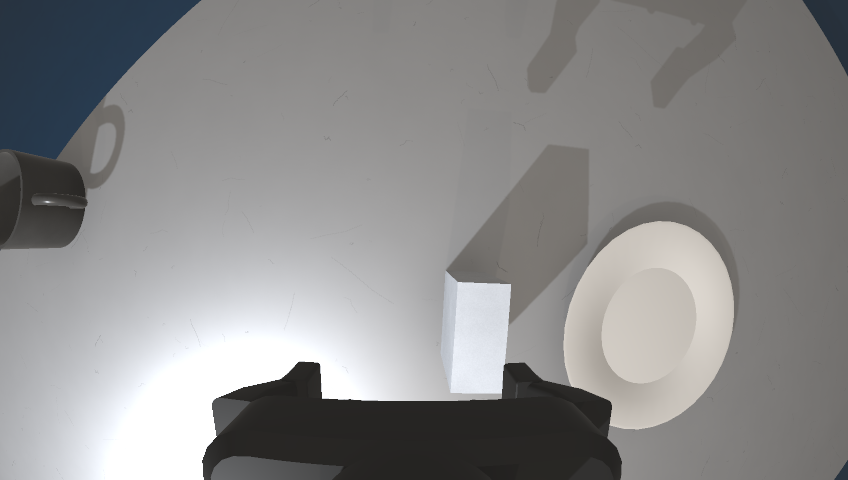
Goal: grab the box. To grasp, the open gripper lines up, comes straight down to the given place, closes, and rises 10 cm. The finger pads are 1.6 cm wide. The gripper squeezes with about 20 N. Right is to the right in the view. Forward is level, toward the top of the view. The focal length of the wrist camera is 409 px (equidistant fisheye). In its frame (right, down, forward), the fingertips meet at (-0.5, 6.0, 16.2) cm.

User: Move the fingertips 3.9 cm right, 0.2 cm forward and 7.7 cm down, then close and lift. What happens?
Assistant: It's held firmly, and lifts cleanly.

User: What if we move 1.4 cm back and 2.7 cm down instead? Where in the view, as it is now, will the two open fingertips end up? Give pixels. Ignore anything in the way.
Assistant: (334, 390) and (489, 390)

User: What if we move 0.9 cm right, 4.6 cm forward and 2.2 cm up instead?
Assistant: (326, 281) and (541, 282)

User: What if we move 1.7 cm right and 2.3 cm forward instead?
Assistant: (359, 332) and (543, 331)

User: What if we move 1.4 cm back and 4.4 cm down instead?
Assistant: (340, 378) and (483, 379)
